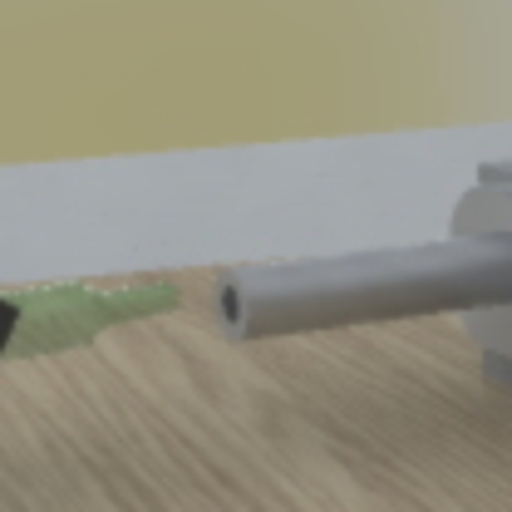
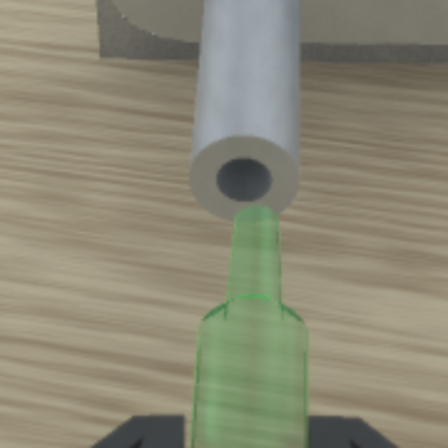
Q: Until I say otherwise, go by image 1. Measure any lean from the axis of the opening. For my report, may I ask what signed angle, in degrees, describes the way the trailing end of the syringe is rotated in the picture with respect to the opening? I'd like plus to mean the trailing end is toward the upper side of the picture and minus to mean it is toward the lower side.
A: -3°
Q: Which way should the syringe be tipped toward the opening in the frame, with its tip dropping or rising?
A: dropping
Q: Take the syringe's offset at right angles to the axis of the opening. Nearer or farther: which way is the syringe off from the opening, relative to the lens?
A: Nearer
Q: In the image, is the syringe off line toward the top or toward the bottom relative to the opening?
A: Toward the top
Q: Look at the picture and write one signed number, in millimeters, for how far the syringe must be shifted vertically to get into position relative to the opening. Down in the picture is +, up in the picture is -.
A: +2.6 mm
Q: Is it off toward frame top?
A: Yes
